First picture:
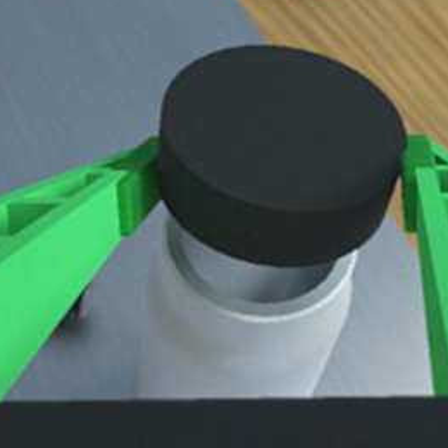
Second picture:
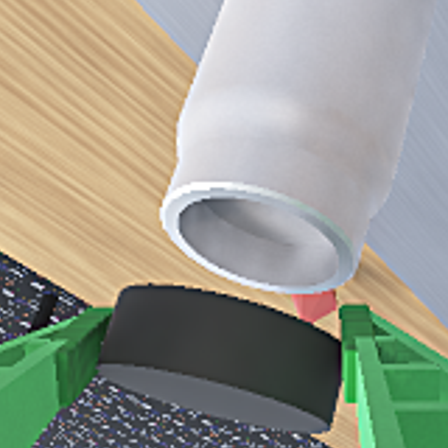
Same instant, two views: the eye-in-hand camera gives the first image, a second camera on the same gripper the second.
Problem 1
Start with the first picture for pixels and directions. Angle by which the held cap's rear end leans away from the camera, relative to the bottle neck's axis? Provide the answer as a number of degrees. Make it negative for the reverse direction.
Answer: 9.4
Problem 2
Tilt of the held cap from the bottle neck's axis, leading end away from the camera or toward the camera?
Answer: Toward
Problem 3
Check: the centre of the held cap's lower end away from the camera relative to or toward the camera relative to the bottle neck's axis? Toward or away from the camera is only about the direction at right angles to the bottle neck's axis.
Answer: Away
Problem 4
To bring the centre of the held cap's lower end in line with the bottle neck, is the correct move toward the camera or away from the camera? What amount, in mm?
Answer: Toward, 1.6 mm
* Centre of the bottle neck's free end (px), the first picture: [263, 231]
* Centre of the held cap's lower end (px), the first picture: [275, 177]
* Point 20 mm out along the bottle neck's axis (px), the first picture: [276, 178]
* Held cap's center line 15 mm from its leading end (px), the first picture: [287, 122]
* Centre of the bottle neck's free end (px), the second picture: [258, 245]
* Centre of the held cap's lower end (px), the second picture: [234, 326]
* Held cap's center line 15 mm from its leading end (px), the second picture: [214, 398]
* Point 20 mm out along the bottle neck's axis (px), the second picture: [231, 331]
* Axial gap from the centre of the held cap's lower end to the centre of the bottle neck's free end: 18.3 mm
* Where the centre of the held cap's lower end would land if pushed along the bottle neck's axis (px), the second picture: [258, 249]
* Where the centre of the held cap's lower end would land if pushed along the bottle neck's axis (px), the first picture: [263, 225]
